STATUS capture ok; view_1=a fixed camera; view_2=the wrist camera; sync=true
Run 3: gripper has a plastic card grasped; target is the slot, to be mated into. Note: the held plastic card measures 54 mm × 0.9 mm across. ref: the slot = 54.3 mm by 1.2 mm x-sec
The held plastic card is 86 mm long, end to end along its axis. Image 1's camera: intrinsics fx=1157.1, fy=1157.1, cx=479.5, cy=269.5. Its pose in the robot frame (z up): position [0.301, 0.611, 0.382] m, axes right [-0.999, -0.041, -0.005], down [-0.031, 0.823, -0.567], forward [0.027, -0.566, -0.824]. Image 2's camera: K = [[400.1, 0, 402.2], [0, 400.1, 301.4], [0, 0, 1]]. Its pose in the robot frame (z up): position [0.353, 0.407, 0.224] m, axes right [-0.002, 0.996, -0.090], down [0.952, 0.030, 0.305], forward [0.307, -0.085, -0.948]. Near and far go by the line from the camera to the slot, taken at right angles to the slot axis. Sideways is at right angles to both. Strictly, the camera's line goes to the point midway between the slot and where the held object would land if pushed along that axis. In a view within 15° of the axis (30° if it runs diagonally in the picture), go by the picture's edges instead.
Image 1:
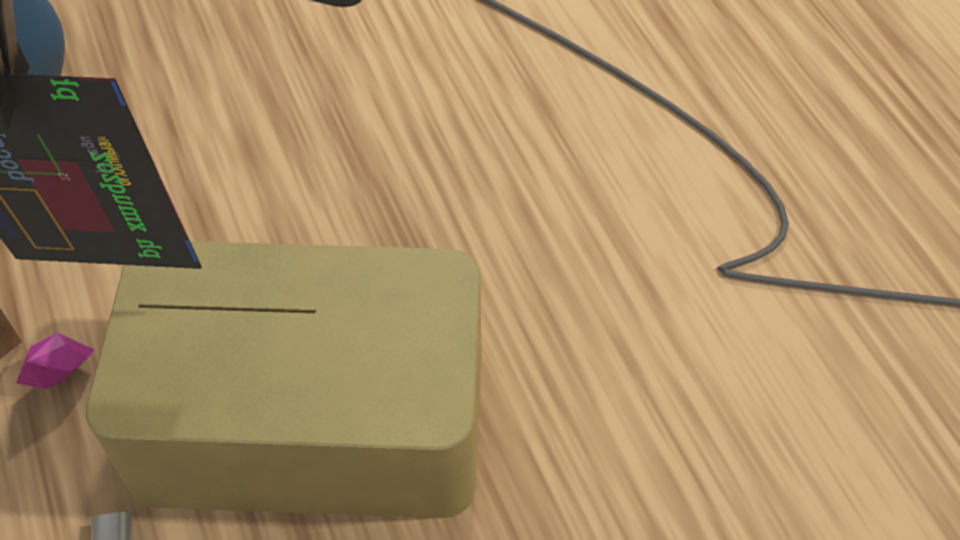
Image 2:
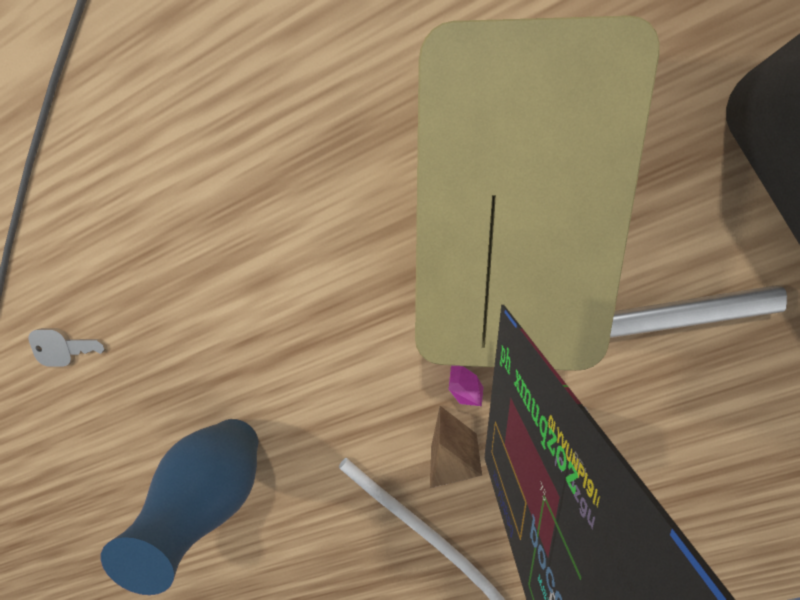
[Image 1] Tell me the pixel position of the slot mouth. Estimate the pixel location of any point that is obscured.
(226, 308)
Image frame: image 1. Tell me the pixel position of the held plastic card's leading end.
(108, 263)
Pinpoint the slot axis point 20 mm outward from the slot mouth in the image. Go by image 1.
(213, 271)
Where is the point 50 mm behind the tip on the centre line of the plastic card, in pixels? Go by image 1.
(49, 165)
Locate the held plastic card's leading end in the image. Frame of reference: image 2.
(493, 386)
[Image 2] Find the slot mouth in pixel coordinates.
(488, 276)
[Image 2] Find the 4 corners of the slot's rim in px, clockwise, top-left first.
(491, 198), (495, 199), (485, 345), (481, 345)
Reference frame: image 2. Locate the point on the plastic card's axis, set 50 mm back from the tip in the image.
(550, 517)
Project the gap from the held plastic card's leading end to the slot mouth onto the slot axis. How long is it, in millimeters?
24 mm
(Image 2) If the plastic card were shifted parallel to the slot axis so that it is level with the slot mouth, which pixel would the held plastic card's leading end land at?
(485, 353)
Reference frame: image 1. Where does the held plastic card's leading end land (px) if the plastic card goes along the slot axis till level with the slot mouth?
(129, 308)
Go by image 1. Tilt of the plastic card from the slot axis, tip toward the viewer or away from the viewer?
away
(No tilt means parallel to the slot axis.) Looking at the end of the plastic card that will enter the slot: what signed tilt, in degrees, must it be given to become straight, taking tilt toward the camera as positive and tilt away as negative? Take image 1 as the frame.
5°
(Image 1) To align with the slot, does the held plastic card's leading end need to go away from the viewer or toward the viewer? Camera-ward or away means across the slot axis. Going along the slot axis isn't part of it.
toward
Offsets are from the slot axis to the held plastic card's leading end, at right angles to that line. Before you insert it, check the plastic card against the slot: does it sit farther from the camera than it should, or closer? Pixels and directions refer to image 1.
Farther
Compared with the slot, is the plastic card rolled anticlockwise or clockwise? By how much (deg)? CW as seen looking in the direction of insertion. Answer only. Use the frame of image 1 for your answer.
clockwise, 1 degree
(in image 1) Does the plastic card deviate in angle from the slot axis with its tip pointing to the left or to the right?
right
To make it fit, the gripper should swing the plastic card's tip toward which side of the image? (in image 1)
Left
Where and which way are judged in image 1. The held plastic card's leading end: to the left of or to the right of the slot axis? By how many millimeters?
left, 26 mm
